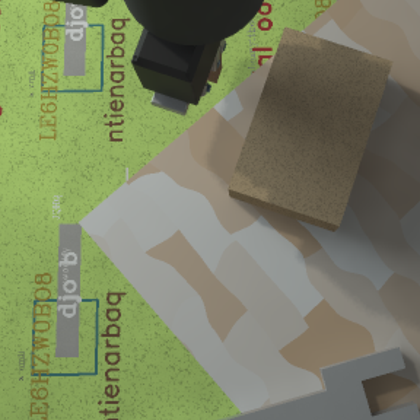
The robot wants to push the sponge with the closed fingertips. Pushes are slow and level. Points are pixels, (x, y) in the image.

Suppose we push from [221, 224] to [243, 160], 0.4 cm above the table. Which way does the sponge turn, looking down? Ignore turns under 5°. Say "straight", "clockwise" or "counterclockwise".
clockwise
